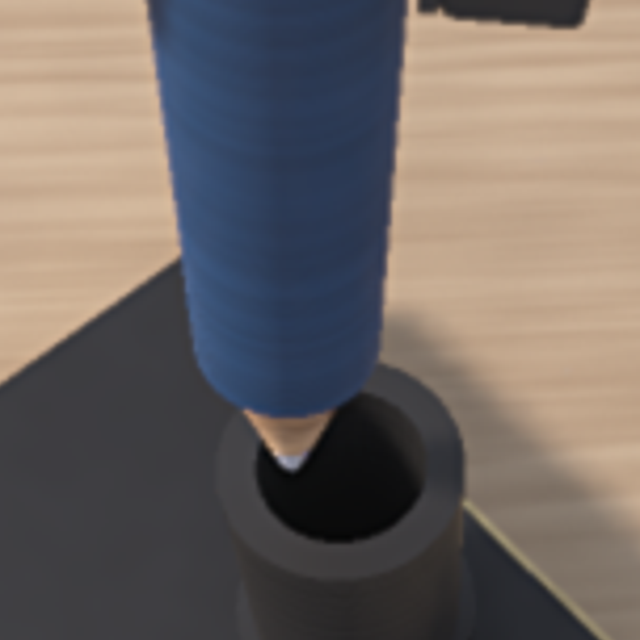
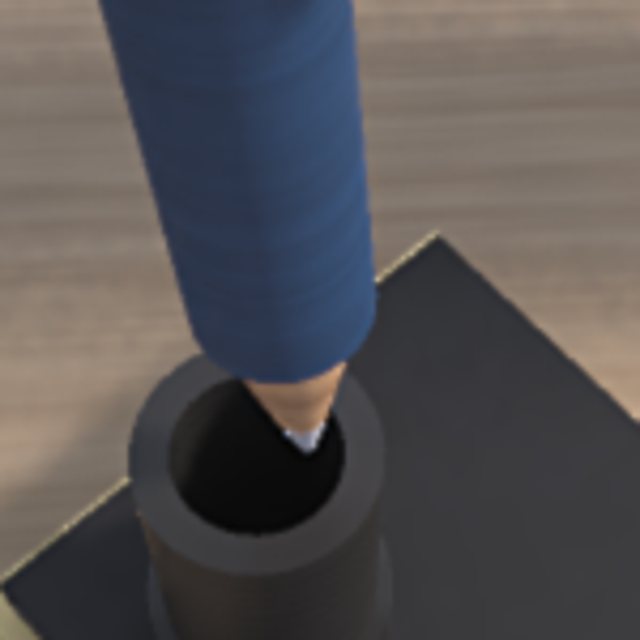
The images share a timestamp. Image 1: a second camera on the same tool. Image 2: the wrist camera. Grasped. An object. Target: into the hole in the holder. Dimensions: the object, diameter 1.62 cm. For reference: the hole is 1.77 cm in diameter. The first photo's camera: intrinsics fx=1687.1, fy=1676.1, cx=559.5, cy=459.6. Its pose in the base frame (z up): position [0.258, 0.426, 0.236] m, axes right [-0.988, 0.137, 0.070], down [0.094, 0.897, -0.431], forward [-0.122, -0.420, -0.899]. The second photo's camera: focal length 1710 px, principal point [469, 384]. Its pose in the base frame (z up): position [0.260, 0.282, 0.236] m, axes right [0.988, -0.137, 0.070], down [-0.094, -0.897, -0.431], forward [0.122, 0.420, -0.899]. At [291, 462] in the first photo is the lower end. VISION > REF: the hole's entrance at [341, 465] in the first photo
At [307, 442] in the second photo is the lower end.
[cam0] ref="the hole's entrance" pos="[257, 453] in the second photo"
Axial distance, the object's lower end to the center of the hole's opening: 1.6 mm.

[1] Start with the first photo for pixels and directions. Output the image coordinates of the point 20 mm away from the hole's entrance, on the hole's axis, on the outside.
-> [331, 373]
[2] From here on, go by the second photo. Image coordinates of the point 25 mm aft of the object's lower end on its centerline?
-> [284, 318]
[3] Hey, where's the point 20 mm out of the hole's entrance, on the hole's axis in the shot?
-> [247, 365]
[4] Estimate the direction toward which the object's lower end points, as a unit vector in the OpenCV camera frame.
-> [-0.01, 0.46, 0.89]
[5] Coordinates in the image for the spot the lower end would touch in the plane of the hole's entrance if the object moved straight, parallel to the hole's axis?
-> [307, 449]
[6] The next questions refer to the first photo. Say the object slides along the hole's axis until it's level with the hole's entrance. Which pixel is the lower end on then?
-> [292, 469]
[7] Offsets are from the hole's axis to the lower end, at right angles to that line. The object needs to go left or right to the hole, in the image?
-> Right
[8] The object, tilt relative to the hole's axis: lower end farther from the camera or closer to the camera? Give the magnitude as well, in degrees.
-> 3 deg farther
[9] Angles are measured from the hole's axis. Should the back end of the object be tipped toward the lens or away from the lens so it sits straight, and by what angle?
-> Away from the lens, 3°
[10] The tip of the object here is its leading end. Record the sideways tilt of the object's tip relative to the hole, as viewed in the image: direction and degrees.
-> Left, 3°
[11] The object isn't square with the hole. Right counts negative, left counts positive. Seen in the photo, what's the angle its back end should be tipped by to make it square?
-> 3°
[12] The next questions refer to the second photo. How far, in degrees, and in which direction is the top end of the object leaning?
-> 3° to the left
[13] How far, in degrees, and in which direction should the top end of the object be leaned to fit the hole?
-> 3° to the right
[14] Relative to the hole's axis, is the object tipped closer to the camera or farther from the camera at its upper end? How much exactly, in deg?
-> 2 deg farther
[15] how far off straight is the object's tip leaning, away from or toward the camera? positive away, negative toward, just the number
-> -2°
